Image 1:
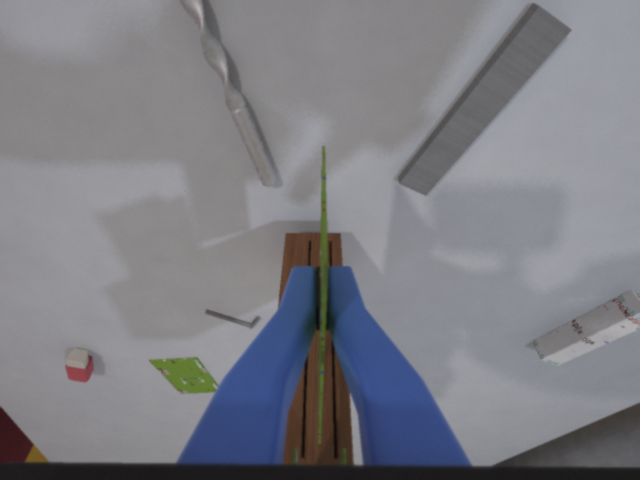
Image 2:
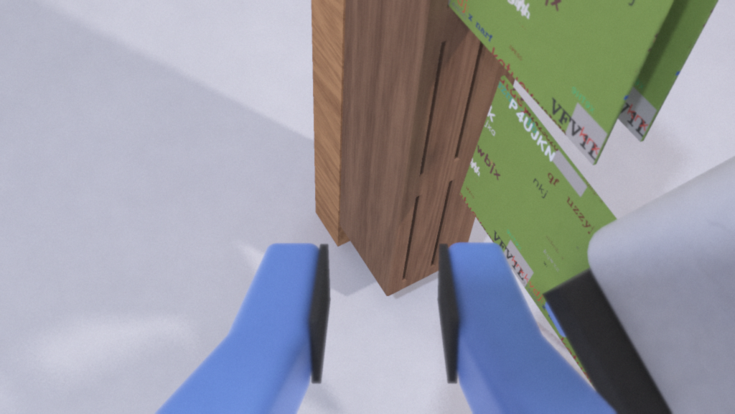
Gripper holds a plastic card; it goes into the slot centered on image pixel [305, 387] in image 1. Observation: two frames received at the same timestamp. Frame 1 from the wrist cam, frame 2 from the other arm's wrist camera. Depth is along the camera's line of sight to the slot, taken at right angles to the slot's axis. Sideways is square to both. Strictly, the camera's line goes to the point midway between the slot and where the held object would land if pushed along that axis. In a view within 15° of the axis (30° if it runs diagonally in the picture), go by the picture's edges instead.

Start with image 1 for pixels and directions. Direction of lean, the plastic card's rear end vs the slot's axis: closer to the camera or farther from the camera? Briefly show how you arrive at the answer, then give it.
Tip at (319, 373)
50 mm back along its center line: (321, 289)
If it were straight, that would be at (319, 299)
The difference has a component of 10.1 px farther from the camera
At about 2.55 px/mm, that's 10.1 / 2.55 = 4.0 mm
Its rear end leans asin(4.0 / 50) = 5° that way, so its tip points closer to the camera
So: farther

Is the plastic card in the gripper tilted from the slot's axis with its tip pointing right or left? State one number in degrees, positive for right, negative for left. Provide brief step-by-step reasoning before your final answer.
Tip at (319, 373)
50 mm back along its center line: (321, 289)
If it were straight, that would be at (319, 299)
The difference has a component of 2.7 px right
At about 3.19 px/mm, that's 2.7 / 3.19 = 0.8 mm
Its rear end leans asin(0.8 / 50) = 1° that way, so its tip points left
So: -1

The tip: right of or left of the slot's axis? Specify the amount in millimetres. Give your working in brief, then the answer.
Tip at (319, 373), slot at (305, 387)
Gap along the axis ≈ 13.0 mm
Pushed straight in, it lands at (319, 387)
Its miss has a component of 14.3 px right
Scale that way ≈ 2.3 px/mm
Offset = 14.3 / 2.3 = 6.2 mm
So: right, 6.2 mm
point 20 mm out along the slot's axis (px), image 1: (303, 365)
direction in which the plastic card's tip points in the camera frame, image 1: [0.00, 0.76, 0.65]
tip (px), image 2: (479, 140)
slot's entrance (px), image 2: (470, 99)
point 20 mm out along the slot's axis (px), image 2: (513, 150)
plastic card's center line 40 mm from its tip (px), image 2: (568, 262)
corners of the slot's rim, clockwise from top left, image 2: (484, 29), (488, 28), (459, 156), (455, 158)
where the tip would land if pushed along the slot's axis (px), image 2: (451, 107)
